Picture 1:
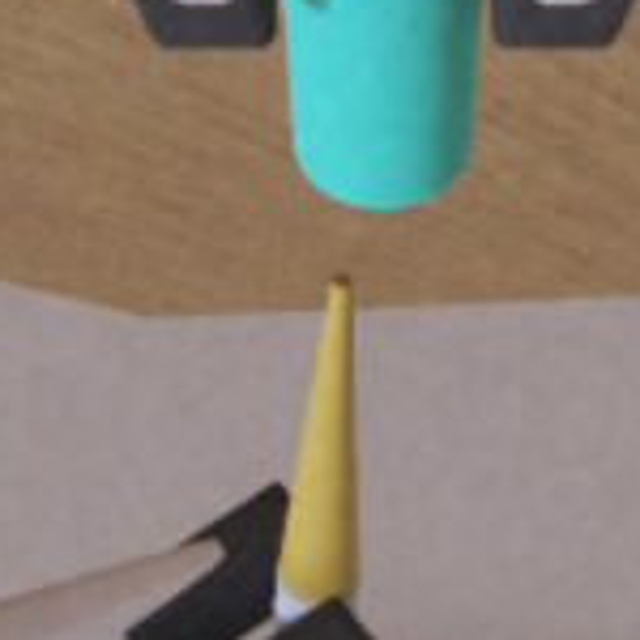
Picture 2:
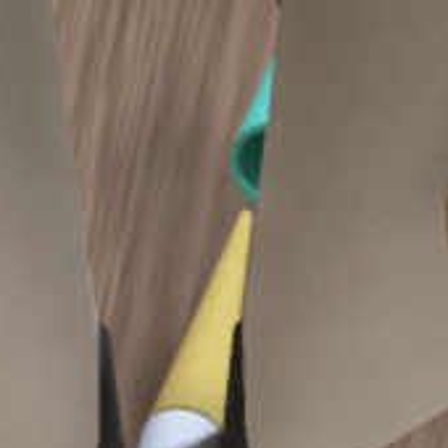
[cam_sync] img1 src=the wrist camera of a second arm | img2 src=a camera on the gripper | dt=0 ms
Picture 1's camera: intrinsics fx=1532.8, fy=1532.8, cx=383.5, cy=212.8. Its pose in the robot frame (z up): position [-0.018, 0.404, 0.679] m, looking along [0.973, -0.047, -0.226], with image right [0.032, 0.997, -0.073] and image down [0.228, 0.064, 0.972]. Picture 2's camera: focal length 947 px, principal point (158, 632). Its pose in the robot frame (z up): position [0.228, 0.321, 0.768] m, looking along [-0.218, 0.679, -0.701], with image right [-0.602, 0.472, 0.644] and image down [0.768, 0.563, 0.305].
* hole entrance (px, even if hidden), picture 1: (384, 139)
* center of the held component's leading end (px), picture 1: (342, 280)
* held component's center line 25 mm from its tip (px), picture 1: (330, 428)
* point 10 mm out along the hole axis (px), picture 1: (384, 204)
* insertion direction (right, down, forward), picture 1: [0.00, -0.60, -0.80]
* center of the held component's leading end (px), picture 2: (245, 216)
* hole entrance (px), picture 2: (273, 167)
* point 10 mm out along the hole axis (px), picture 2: (259, 202)
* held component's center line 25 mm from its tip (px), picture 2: (220, 305)
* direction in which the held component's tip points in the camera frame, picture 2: [0.20, -0.78, 0.60]
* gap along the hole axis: 2.04 cm
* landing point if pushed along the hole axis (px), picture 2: (275, 142)
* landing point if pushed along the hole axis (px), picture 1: (337, 155)
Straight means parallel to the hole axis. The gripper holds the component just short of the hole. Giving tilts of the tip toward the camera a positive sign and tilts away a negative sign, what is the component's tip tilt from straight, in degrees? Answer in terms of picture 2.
-9°
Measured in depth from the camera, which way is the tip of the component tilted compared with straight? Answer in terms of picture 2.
Away from the camera
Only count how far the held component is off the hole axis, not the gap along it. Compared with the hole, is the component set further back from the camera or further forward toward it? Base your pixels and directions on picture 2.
Further forward
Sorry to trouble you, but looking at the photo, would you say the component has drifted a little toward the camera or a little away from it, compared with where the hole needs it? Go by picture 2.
toward
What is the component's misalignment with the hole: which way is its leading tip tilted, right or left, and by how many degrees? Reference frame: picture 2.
Left, 4 degrees
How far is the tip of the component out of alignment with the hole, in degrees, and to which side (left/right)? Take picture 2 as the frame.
4 degrees, left
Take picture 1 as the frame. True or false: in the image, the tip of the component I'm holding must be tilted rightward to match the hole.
False
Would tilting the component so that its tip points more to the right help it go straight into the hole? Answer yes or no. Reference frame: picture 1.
no
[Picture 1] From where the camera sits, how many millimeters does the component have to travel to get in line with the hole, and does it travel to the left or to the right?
4.3 mm, to the right
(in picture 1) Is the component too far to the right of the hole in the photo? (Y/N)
N
